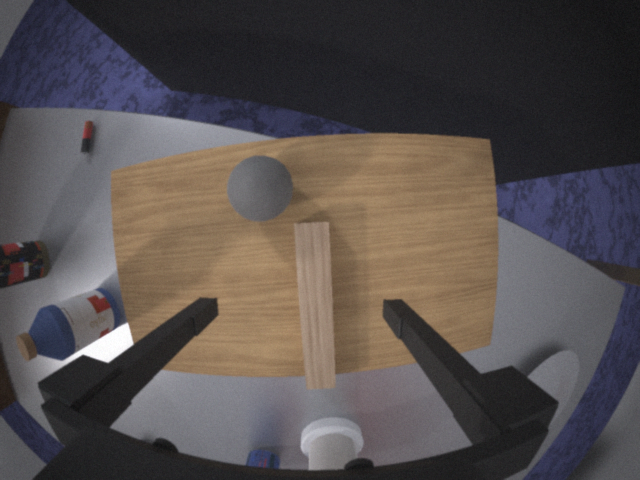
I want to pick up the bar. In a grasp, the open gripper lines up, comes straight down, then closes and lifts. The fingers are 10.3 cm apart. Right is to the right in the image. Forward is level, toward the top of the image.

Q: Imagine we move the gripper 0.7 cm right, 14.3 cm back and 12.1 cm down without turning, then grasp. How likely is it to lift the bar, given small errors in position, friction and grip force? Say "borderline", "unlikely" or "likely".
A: likely

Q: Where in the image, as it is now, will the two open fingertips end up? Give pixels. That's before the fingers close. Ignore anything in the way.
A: (271, 383) and (355, 383)

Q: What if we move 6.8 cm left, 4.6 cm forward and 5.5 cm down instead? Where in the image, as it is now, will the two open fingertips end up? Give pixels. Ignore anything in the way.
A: (168, 231) and (282, 230)

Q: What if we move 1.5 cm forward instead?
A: (216, 283) and (383, 284)

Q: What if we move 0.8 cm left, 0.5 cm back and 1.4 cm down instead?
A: (214, 305) and (364, 307)
